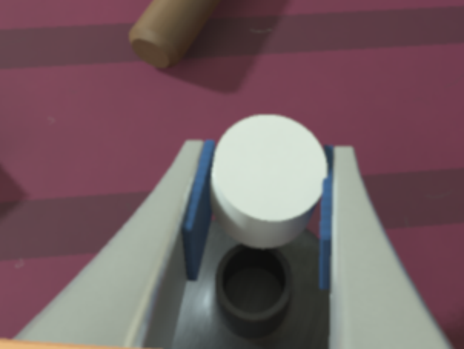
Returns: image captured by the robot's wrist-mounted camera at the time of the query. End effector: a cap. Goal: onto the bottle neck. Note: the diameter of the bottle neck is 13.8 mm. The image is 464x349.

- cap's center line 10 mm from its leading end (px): (269, 171)
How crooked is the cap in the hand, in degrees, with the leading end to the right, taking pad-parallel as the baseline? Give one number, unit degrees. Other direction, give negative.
-11
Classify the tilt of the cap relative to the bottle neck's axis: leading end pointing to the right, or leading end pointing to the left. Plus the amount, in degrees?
5 degrees left
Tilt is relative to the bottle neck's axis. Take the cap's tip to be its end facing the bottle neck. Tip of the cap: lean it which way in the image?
Right
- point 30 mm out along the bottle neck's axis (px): (256, 209)
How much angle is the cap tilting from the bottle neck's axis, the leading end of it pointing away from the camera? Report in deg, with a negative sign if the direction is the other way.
0
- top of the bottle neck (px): (253, 279)
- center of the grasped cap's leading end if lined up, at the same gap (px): (254, 273)
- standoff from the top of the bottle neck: 3.1 mm
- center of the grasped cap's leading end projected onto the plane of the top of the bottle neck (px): (261, 202)
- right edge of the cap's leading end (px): (314, 200)
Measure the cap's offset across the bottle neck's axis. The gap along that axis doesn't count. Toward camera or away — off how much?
14.2 mm away from the camera.
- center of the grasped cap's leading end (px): (262, 195)
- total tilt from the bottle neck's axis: 5 degrees
